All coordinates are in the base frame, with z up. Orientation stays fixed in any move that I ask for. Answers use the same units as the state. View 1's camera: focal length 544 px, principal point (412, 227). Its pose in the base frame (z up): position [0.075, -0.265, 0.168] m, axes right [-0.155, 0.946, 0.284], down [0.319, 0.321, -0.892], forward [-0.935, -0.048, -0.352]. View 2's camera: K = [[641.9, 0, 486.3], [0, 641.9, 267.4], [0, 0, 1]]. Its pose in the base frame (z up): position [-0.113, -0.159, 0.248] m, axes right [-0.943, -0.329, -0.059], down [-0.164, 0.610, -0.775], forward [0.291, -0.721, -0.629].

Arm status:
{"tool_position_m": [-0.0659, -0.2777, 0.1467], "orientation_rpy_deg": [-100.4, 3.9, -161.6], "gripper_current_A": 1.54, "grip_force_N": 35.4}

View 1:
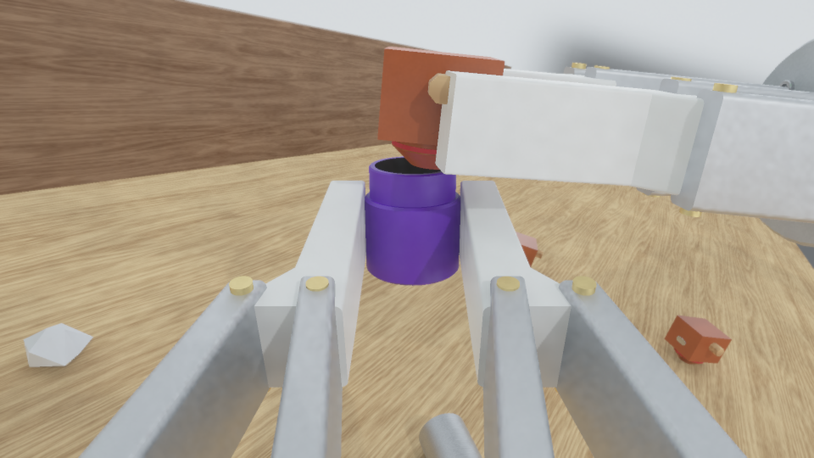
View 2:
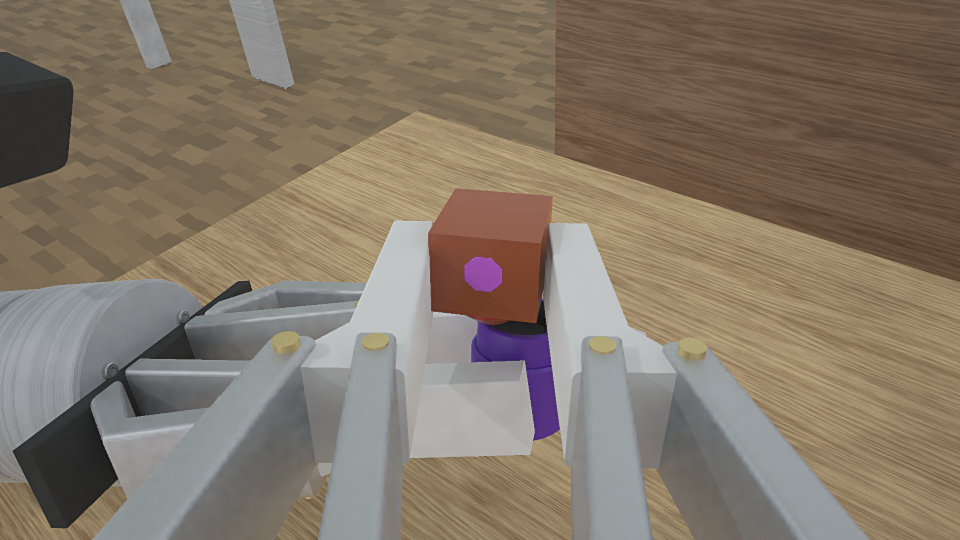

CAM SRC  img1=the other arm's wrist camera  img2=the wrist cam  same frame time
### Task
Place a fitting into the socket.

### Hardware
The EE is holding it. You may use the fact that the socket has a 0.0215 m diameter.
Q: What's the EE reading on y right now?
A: -0.2777
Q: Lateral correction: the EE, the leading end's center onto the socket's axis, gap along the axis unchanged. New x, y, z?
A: [-0.0729, -0.2832, 0.1451]
